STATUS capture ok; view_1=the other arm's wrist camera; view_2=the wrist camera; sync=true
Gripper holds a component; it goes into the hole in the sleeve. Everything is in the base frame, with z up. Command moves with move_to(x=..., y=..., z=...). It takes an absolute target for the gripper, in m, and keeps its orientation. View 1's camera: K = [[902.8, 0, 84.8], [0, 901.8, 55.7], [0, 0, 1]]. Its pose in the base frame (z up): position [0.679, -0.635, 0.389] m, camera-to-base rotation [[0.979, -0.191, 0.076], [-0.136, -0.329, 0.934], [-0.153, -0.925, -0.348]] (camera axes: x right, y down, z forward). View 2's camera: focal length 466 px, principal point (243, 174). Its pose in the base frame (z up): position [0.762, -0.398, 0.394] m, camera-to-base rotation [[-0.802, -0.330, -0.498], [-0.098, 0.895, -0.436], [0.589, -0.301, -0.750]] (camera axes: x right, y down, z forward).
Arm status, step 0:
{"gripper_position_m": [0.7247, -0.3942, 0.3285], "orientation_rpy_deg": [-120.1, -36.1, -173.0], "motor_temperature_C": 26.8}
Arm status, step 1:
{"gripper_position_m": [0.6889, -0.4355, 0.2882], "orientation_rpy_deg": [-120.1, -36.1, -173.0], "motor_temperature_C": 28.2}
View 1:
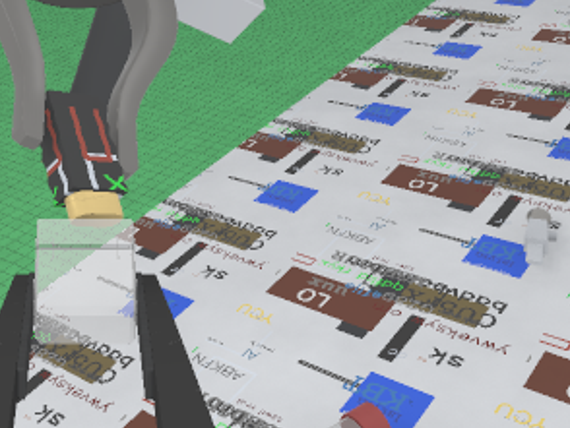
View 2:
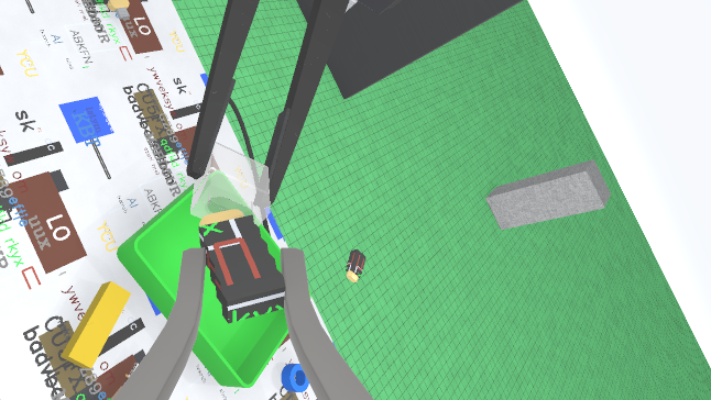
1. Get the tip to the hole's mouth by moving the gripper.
move_to(x=0.6851, y=-0.4395, z=0.2868)

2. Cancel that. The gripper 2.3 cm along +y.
move_to(x=0.6889, y=-0.4125, z=0.2882)
